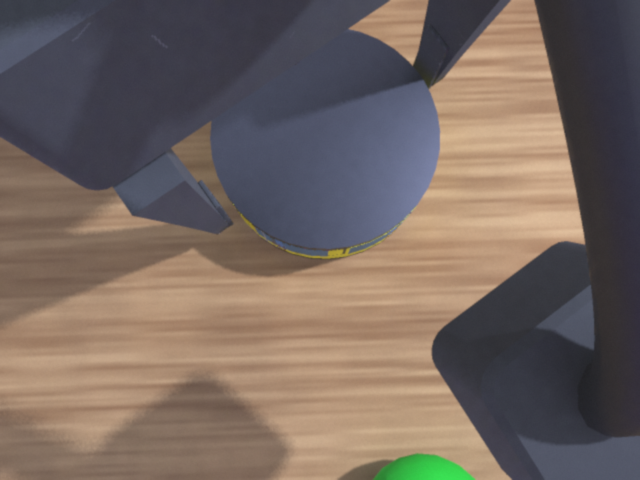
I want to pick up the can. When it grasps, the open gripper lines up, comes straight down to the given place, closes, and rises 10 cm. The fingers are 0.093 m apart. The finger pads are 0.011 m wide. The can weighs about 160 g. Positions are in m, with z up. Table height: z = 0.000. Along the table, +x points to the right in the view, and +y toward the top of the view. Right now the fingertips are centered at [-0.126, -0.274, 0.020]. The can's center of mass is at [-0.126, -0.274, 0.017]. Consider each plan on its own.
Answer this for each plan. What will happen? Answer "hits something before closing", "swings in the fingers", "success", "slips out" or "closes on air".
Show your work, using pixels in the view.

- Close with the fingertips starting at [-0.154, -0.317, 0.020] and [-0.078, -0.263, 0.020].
Open fingertips: [251, 253] and [445, 118]
Their height above the table: 0.020 m
Way in: clear.
The fingers overlap it by 0.015 m from their tips.
Width at the pads: 0.079 m
Once gripped, the pads press on it about 20° from head-on.
Weight: about 160 g
Center of mass: [324, 148], 0.018 m horizontally from the middle of where it's gripped
The pads can hold that.
Answer: success

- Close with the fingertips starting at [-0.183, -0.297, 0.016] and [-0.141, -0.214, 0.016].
Open fingertips: [179, 204] and [289, 7]
Their height above the table: 0.016 m
Way in: clear.
The fingers overlap it by 0.019 m from their tips.
They meet a corner or a slope.
That's too steep for friction to hold.
Answer: slips out

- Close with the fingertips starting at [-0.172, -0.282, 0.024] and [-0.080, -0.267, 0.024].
Open fingertips: [205, 162] and [442, 126]
Their height above the table: 0.024 m
Way in: clear.
The fingers overlap it by 0.011 m from their tips.
Width at the pads: 0.084 m
Once gripped, the pads press on it head-on.
Weight: about 160 g
Center of mass: [324, 148], 0.001 m horizontally from the middle of where it's gripped
The pads can hold that.
Answer: success

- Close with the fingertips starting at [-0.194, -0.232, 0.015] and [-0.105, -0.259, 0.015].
Open fingertips: [157, 49] and [375, 113]
Their height above the table: 0.015 m
Way in: a finger hits the can at [387, 83].
Answer: hits something before closing

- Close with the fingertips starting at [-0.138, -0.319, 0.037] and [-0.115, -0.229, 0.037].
Open fingertips: [290, 252] and [355, 15]
Their height above the table: 0.037 m
Way in: clear.
Between the pads: nothing. They close 0.002 m short of it.
Answer: closes on air

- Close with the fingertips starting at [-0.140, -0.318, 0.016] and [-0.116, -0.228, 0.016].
Open fingertips: [289, 258] and [349, 40]
Their height above the table: 0.016 m
Way in: clear.
The fingers overlap it by 0.019 m from their tips.
Width at the pads: 0.084 m
Once gripped, the pads press on it head-on.
Weight: about 160 g
Center of mass: [324, 148], 0.002 m horizontally from the middle of where it's gripped
The pads can hold that.
Answer: success
